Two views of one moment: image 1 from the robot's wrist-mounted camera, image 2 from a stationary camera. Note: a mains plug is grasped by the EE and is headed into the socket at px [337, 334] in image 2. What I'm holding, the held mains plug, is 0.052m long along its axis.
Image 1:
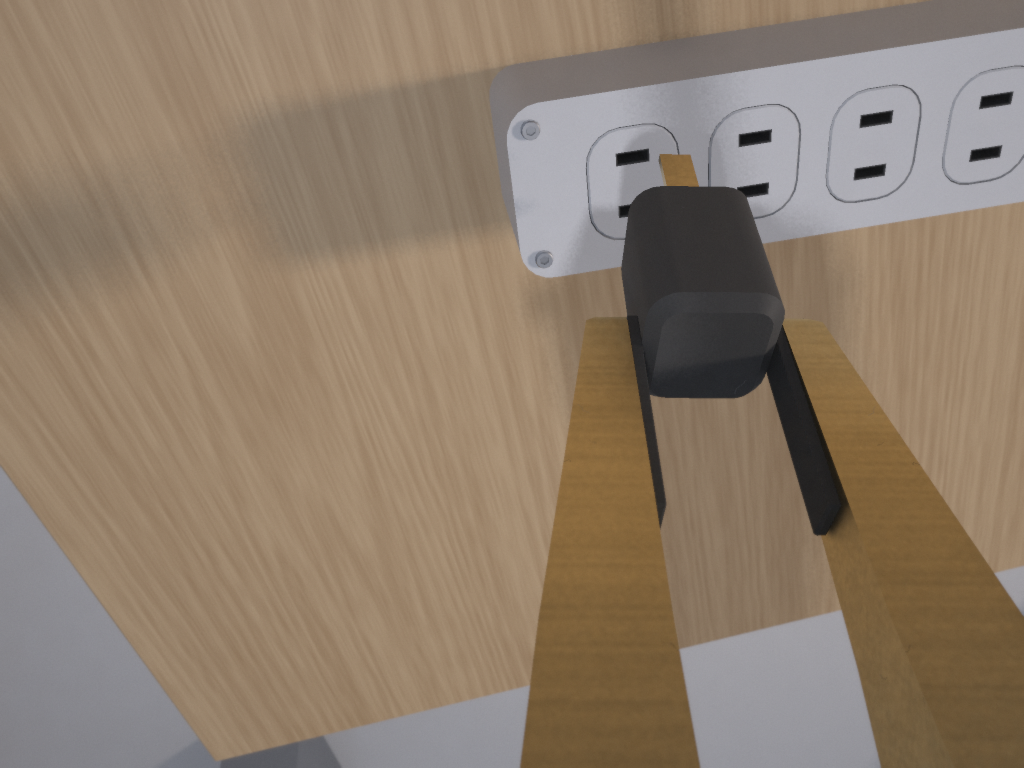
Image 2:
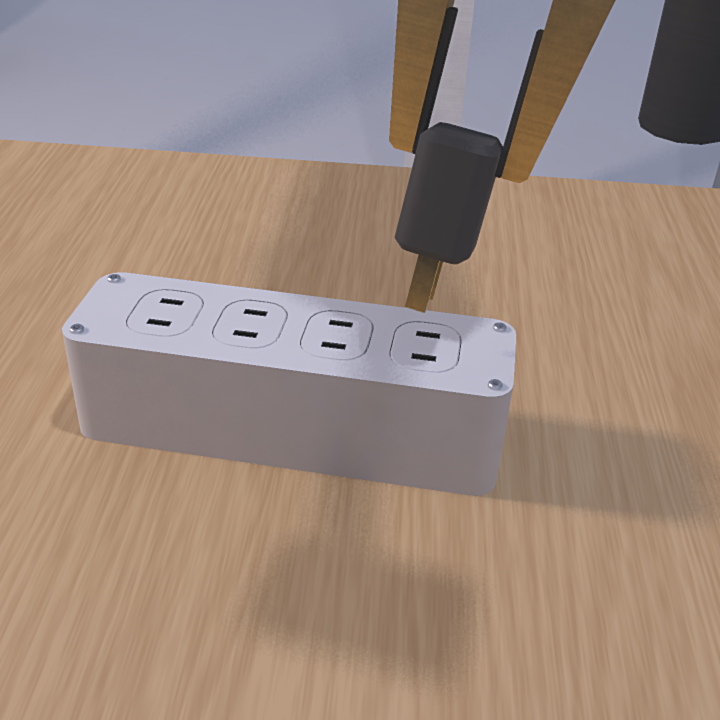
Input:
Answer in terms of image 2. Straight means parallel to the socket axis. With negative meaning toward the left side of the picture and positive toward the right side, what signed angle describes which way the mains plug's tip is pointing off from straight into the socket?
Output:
-10°
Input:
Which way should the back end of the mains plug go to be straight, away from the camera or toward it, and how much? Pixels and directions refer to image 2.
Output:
Toward the camera, 12 degrees.
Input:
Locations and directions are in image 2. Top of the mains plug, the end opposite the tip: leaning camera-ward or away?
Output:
Away
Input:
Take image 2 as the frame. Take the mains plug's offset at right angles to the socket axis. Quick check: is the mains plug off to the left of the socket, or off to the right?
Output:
It's off to the right.
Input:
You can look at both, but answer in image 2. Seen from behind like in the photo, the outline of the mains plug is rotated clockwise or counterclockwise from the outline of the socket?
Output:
clockwise
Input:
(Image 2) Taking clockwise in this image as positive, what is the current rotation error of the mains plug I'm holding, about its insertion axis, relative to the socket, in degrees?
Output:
+7°
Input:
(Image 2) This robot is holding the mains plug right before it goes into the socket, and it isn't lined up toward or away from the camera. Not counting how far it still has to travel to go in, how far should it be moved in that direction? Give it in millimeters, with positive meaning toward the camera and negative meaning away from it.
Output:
-9.3 mm
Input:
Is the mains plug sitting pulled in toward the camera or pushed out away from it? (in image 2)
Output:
Pulled in toward the camera, 9.3 mm.
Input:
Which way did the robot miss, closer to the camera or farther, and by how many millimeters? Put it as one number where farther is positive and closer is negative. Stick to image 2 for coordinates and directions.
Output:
-9.3 mm
